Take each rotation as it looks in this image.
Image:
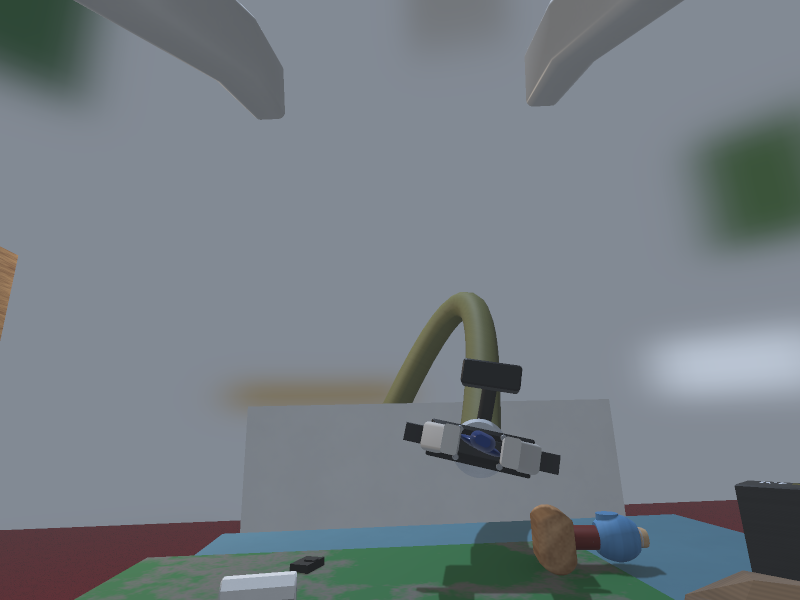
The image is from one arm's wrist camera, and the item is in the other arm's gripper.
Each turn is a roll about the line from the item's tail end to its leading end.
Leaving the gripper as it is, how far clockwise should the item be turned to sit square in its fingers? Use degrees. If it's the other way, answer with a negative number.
-14
